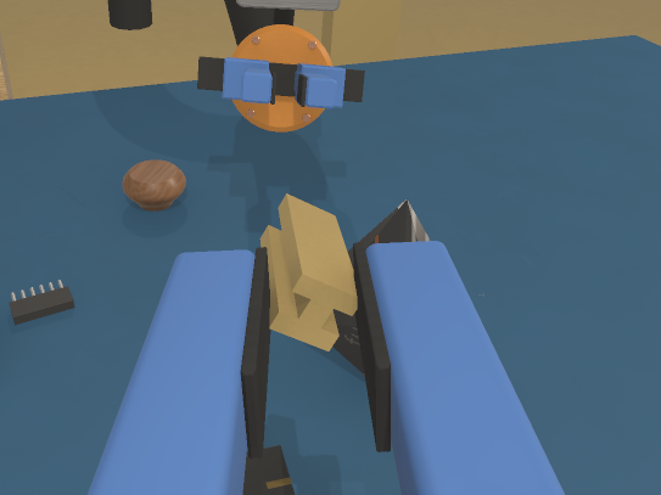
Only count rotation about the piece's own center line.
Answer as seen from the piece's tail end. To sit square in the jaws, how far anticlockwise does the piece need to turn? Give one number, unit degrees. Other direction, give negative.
31.5

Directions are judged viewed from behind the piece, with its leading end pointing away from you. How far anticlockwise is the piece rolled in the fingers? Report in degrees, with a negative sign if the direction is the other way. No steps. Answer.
-31.5

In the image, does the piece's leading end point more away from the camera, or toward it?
away
